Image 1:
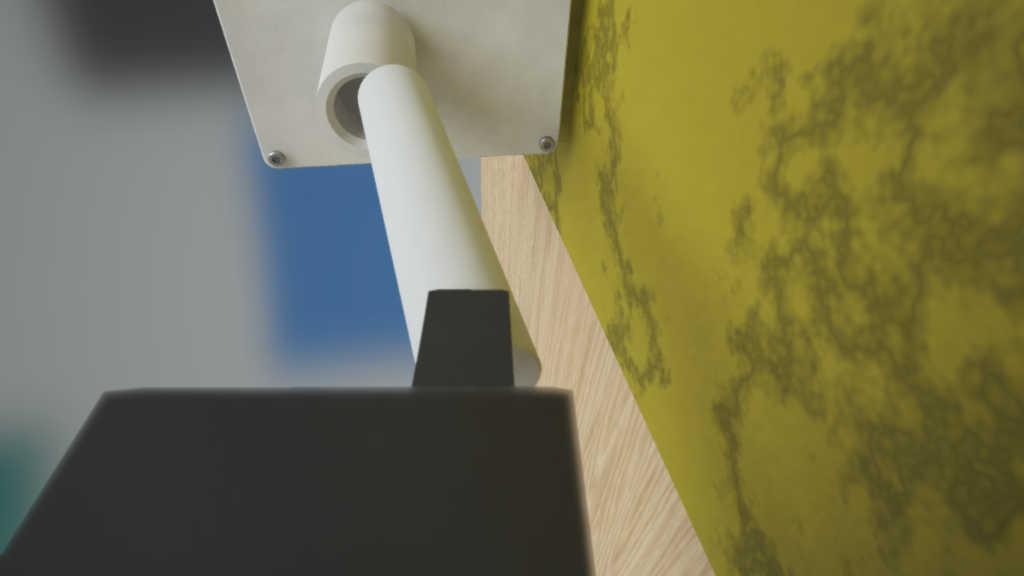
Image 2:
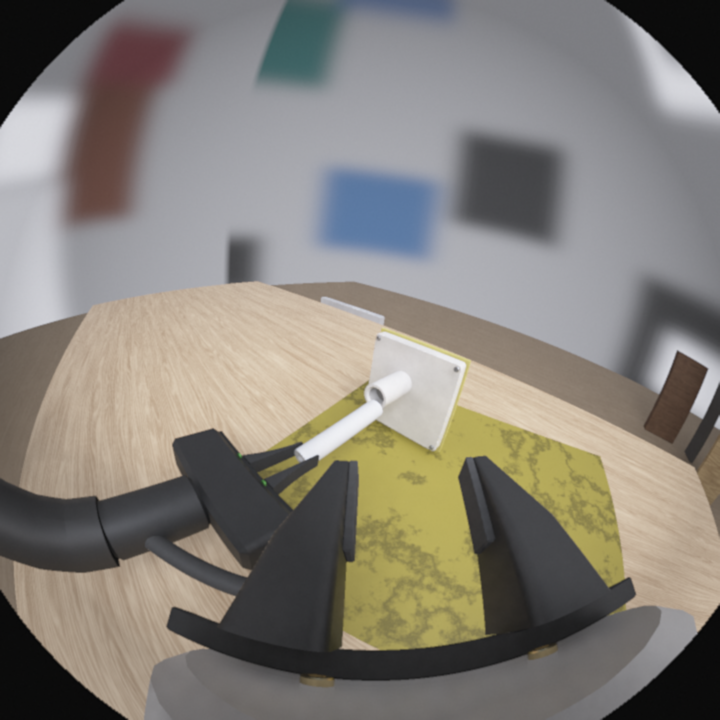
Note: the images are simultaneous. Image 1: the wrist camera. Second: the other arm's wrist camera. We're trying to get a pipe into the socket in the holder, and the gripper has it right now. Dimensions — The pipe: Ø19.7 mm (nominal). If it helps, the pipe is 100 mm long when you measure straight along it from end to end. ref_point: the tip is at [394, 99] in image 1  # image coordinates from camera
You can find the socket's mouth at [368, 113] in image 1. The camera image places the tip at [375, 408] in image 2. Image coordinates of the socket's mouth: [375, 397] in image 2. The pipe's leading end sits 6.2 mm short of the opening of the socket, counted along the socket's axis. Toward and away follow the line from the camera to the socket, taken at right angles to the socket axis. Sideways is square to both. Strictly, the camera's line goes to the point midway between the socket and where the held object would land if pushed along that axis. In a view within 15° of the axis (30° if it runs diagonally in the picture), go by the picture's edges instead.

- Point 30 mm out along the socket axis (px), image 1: [364, 167]
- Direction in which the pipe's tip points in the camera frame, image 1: [-0.28, -0.69, 0.67]
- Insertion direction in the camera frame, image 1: [-0.15, -0.69, 0.71]
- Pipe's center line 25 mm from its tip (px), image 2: [359, 419]
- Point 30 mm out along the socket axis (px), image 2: [356, 407]
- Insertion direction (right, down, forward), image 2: [0.64, -0.23, 0.73]
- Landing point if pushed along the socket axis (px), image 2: [378, 406]
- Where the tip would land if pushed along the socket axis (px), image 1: [394, 89]
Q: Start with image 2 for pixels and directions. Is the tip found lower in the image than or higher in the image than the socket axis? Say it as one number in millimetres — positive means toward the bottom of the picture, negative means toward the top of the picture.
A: 11
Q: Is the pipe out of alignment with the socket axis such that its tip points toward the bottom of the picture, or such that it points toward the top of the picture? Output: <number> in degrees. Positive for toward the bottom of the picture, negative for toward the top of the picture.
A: -4
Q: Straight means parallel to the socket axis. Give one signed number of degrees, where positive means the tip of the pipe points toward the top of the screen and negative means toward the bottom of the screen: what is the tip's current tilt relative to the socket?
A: 4
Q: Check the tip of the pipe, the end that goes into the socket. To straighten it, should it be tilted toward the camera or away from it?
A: Away from it
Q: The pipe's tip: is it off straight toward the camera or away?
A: Toward, by 7°.
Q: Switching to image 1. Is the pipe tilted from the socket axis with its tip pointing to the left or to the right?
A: Left
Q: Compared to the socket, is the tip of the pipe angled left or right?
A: Left.
